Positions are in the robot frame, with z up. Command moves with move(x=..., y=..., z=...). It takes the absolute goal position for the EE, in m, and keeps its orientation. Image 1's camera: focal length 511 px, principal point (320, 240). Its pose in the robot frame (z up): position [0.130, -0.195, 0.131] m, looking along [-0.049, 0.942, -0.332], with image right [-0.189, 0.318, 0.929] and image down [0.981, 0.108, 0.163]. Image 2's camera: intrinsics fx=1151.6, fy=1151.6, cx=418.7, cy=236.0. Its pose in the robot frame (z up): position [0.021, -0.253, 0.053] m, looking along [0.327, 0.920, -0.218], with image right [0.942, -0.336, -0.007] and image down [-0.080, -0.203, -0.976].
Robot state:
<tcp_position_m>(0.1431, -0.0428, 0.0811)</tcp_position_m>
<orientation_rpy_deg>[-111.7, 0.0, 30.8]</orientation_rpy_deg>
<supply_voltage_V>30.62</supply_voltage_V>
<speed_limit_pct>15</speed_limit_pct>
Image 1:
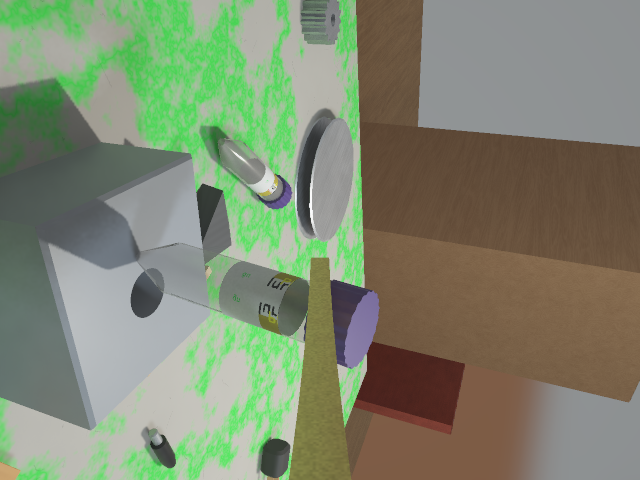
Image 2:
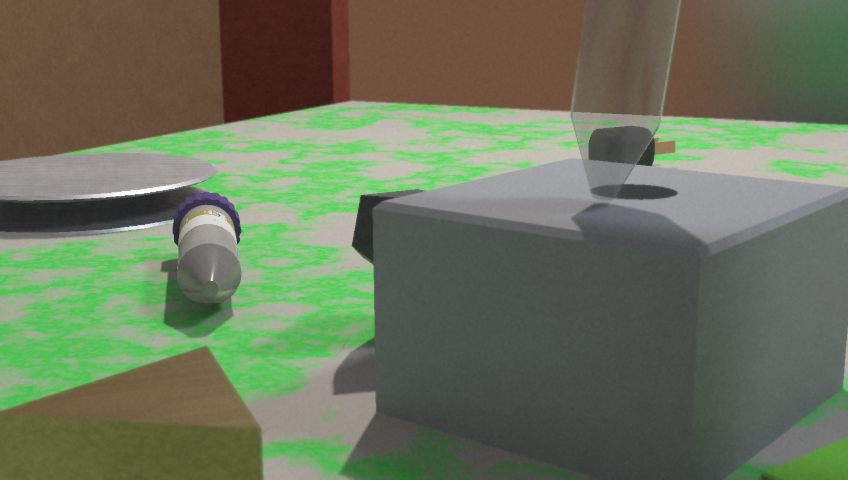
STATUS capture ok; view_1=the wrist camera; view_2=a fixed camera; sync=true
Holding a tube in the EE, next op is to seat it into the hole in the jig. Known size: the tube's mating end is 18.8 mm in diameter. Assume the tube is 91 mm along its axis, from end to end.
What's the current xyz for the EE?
(0.1431, -0.0428, 0.0811)
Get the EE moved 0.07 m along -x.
move(x=0.0731, y=-0.0428, z=0.0811)
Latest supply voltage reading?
30.62 V
